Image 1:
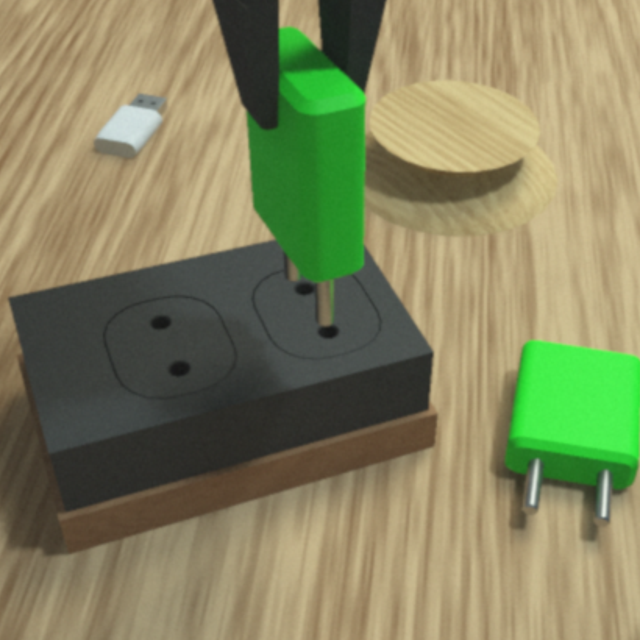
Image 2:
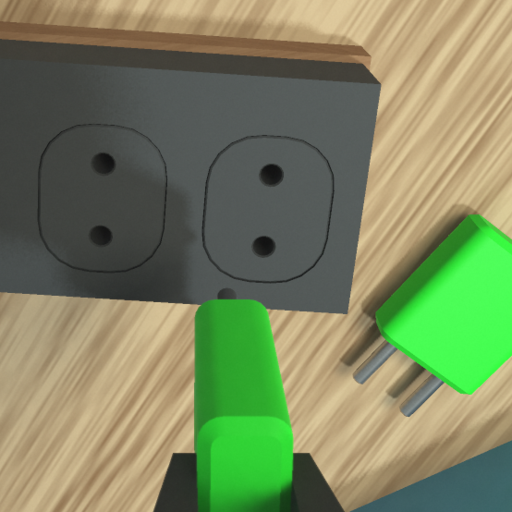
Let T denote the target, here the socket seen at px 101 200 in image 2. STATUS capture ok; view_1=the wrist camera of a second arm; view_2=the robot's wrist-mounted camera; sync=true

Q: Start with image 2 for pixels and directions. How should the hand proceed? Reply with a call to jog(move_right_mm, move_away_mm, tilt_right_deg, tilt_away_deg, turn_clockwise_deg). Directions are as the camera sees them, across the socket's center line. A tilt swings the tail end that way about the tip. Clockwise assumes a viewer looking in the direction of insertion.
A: jog(-31.5, -20.9, 0, 2, 4)
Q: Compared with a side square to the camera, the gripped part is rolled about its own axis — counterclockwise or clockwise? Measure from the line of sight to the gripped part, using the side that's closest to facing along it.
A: clockwise
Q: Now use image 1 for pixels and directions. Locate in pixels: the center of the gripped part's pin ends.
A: (308, 299)
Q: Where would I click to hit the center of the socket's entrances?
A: (169, 344)
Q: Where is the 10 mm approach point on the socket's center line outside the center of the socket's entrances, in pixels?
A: (165, 316)
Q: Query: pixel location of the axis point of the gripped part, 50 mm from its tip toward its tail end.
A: (302, 112)
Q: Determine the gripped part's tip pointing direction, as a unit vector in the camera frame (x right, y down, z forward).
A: [-0.04, 0.73, 0.68]
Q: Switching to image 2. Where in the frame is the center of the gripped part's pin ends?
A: (226, 333)
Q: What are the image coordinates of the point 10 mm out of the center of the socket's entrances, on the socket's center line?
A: (97, 216)
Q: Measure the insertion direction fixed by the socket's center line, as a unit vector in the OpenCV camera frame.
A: [0.01, -0.33, 0.95]
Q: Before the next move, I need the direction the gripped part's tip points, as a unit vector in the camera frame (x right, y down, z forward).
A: [0.00, -0.29, 0.96]
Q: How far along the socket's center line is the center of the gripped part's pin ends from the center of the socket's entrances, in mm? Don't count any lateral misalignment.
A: 23.2 mm
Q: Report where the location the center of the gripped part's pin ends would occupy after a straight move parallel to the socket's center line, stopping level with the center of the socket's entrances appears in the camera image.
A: (222, 286)
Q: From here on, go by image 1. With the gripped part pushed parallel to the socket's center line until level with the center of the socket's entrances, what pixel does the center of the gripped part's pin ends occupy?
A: (310, 368)
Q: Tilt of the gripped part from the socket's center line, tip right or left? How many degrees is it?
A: right, 0.3°
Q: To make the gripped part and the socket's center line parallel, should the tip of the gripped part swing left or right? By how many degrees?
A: left, 0.3°
